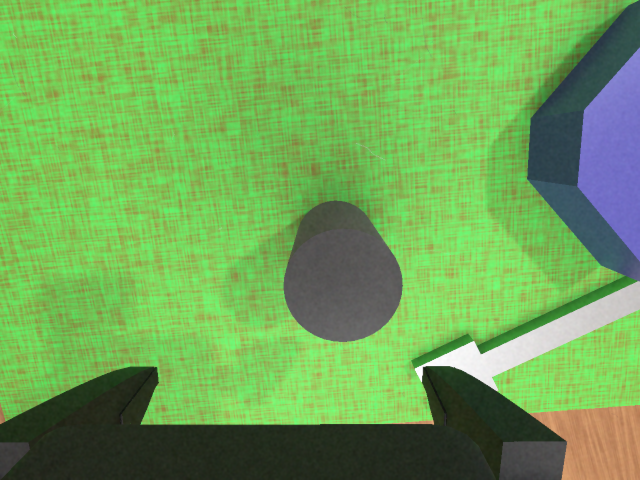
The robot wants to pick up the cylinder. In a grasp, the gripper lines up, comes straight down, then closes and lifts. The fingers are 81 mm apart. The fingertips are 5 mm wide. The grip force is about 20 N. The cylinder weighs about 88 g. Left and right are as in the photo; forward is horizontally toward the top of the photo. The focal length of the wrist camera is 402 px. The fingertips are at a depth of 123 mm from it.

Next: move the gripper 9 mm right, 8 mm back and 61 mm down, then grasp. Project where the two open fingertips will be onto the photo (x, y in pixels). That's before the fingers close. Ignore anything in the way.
[231, 318] and [408, 318]

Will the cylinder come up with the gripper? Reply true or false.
false

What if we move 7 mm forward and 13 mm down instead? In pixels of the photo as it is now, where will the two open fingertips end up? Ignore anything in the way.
[171, 335] and [413, 334]

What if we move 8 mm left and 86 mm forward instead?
[99, 76] and [411, 75]

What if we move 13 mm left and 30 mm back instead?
[124, 457] and [375, 456]

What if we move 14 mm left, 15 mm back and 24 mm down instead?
[150, 376] and [367, 376]
